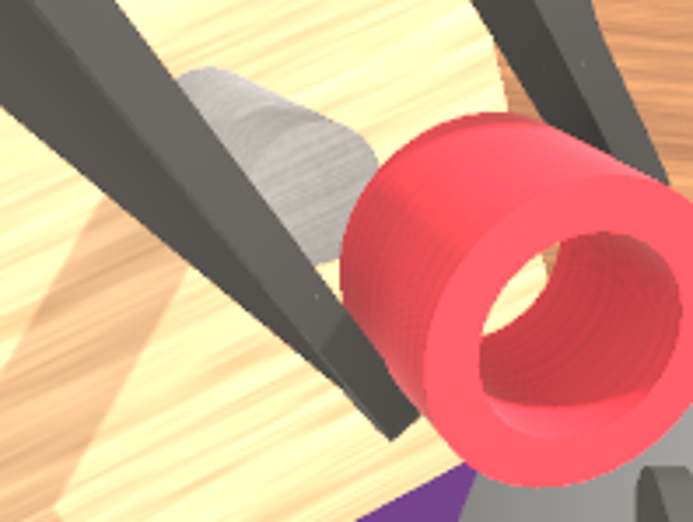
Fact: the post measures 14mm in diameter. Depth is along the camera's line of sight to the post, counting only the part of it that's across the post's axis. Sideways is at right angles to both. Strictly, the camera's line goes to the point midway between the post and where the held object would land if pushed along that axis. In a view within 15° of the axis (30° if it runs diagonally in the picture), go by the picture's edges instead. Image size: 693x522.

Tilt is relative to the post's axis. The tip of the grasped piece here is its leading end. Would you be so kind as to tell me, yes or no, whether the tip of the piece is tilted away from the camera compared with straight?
Yes
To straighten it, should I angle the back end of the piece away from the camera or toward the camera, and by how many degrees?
Away from the camera, 3 degrees
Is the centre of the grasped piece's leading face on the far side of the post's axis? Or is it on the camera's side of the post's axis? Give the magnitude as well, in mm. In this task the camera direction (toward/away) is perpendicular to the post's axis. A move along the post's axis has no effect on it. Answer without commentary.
Far side, 14.1 mm
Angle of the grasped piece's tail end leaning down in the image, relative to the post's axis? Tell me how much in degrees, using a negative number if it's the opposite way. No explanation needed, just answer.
+5
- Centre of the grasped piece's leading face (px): (473, 252)
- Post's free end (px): (315, 195)
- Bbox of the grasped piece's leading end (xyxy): [338, 110, 601, 381]
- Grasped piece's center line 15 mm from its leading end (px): (552, 314)
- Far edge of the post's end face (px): (371, 227)
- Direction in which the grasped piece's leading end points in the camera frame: [-0.29, -0.37, 0.88]
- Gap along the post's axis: 6.5 mm
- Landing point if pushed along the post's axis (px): (439, 232)
